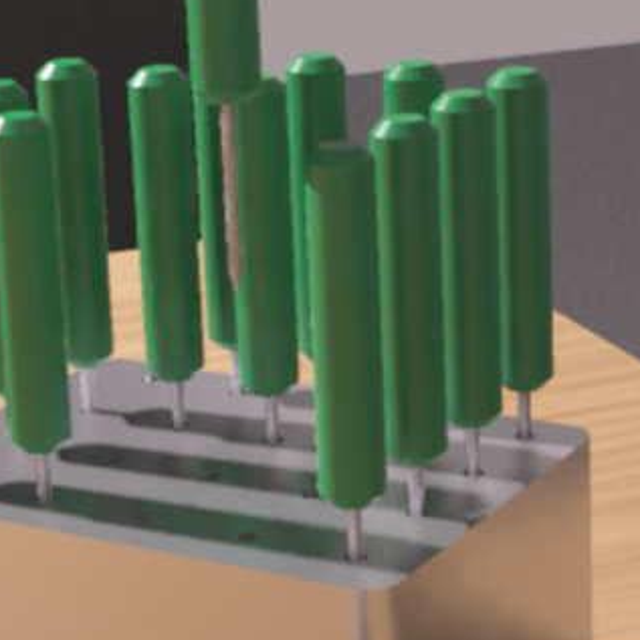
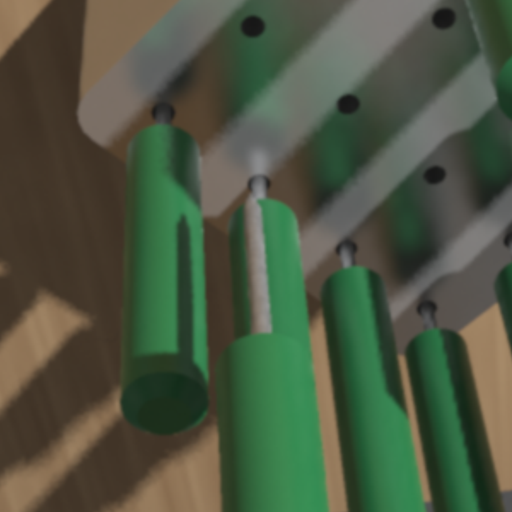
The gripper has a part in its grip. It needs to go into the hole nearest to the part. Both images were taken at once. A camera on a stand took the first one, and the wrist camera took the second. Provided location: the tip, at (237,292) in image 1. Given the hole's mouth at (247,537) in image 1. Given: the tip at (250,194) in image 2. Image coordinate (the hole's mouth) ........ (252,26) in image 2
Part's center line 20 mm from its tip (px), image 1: (231,160)
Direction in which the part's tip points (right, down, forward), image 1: [0.03, 0.97, 0.24]
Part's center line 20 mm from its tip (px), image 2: (258,301)
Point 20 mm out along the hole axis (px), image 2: (260,105)
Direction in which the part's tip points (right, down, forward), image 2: [-0.09, -0.67, 0.74]
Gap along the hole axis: 39 mm
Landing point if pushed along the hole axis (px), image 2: (237,27)
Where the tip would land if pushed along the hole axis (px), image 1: (250,542)

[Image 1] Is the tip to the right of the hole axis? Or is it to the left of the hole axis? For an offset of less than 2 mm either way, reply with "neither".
neither

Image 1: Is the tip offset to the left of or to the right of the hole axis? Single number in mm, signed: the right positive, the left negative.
0

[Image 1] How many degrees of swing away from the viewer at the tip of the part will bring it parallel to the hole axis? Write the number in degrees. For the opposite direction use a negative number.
0

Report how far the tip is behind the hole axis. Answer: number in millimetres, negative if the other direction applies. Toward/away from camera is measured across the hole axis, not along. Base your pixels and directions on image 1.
-2

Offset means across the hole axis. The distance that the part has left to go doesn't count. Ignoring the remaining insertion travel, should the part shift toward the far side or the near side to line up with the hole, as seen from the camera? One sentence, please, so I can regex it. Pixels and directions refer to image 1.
It should shift toward the far side.
